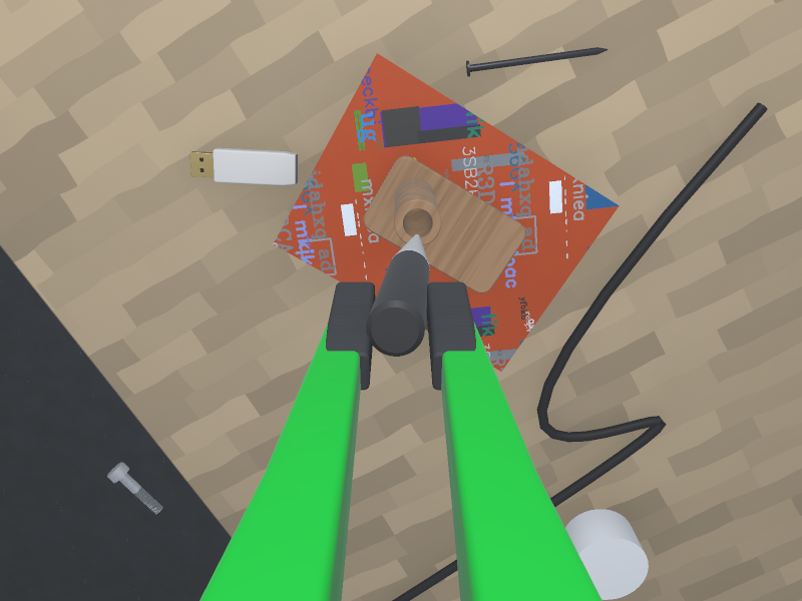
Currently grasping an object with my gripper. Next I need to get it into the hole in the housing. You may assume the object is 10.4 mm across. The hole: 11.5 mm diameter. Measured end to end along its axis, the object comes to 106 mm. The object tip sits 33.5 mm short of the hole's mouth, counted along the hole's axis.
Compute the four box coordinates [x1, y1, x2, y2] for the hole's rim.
[402, 208, 432, 237]

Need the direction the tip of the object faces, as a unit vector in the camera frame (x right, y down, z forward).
[0.06, -0.25, 0.97]

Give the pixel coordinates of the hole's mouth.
[417, 223]

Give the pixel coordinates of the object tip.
[416, 237]

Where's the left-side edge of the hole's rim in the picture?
[402, 223]

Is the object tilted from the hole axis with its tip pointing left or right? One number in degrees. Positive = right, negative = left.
3

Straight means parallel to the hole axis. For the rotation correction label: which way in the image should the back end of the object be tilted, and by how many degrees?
Right, 3°

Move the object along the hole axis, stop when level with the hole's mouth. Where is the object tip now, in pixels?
[414, 216]

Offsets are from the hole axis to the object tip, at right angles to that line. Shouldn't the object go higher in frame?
No

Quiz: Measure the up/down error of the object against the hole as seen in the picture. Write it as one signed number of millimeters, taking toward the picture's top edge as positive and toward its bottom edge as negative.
+2 mm

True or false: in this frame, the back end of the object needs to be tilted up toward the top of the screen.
False

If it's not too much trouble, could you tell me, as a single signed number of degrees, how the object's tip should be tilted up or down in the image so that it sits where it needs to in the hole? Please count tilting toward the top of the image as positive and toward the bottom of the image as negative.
+5°
